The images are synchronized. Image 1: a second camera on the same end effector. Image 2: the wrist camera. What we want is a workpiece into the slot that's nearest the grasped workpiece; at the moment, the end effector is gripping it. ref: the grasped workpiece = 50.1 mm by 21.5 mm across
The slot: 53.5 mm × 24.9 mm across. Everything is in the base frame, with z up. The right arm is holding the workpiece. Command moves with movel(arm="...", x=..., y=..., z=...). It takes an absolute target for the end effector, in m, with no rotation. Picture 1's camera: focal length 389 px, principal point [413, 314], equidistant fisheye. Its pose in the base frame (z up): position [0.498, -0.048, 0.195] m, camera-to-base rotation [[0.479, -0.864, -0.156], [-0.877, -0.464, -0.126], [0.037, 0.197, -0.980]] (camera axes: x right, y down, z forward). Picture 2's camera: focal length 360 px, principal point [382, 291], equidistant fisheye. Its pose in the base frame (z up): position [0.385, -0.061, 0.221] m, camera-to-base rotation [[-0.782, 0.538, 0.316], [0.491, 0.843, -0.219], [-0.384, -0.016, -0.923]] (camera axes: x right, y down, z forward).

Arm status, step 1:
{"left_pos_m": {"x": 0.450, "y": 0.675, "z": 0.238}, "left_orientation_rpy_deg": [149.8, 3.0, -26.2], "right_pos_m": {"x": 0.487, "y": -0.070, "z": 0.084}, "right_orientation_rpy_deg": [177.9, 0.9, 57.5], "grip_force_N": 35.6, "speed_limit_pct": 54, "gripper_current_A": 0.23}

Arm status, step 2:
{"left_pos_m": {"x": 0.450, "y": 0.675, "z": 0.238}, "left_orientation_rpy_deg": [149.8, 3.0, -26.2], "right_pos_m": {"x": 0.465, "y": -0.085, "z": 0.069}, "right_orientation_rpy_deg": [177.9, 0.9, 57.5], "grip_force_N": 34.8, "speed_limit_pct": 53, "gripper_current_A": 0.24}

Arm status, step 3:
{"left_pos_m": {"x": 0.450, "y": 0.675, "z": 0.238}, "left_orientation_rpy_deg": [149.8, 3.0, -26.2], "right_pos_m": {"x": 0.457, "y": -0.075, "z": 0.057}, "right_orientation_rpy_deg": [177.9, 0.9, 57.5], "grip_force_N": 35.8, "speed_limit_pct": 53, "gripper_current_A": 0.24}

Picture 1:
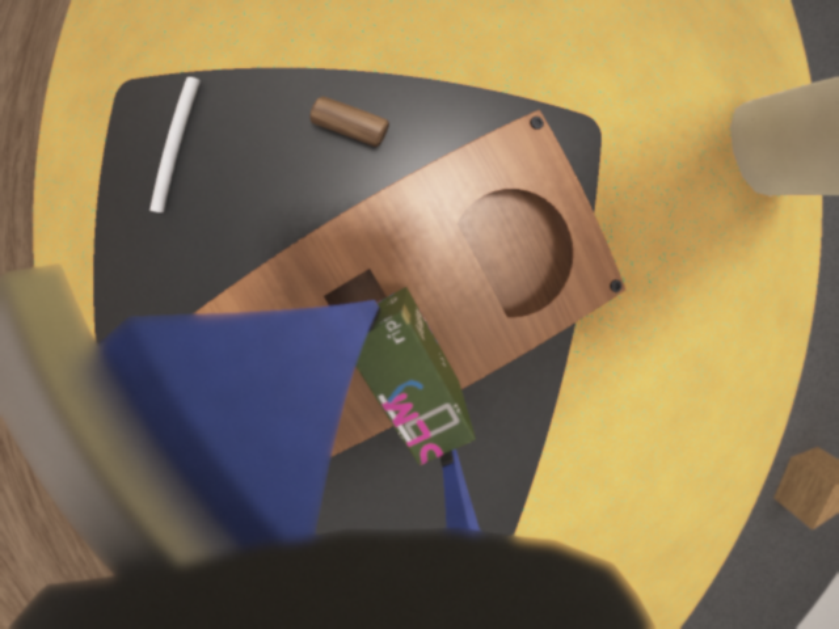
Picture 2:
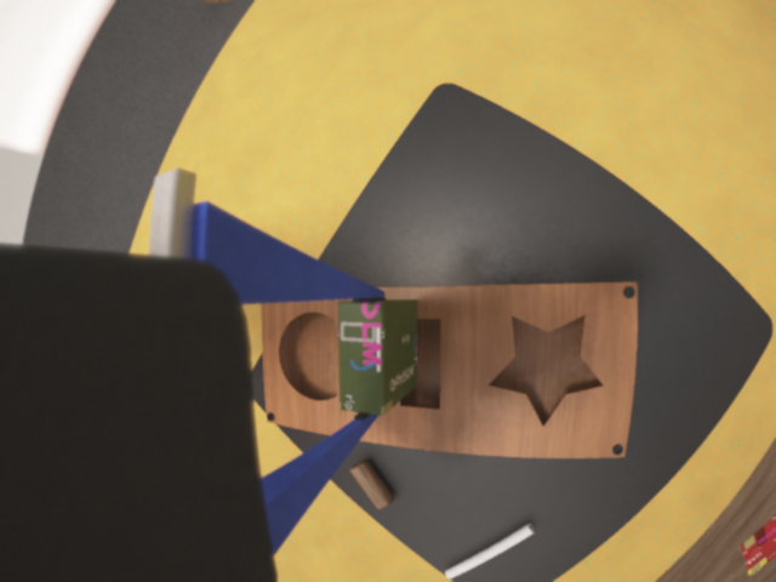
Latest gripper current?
0.24 A
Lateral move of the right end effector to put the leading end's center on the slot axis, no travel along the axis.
movel(arm="right", x=0.454, y=-0.058, z=0.057)
